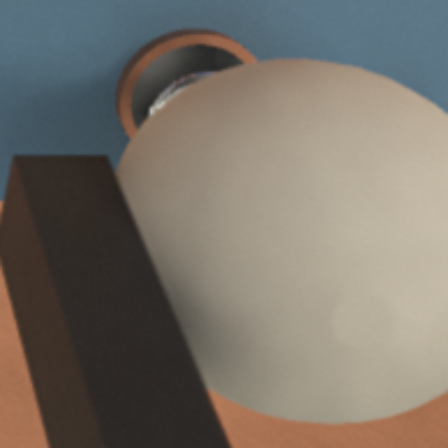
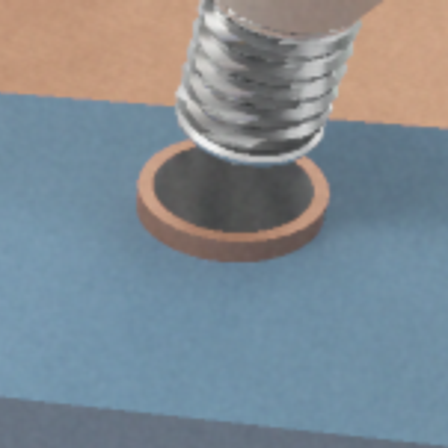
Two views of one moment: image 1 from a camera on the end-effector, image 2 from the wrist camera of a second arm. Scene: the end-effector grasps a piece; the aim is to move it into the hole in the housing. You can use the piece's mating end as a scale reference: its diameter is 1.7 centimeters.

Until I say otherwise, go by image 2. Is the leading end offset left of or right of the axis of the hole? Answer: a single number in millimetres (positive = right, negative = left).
0.5
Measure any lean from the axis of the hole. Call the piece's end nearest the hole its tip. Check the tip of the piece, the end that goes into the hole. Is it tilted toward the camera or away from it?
Away from it
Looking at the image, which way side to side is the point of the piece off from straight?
Left
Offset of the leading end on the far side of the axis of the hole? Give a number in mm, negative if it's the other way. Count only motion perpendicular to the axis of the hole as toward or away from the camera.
0.8
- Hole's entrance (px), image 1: (192, 101)
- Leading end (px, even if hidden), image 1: (206, 125)
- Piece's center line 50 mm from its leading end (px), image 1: (331, 281)
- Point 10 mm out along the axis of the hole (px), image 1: (216, 126)
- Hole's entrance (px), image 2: (233, 186)
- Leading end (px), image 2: (247, 122)
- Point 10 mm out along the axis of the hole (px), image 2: (245, 107)
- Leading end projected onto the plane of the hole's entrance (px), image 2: (237, 183)
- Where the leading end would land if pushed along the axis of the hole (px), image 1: (188, 105)
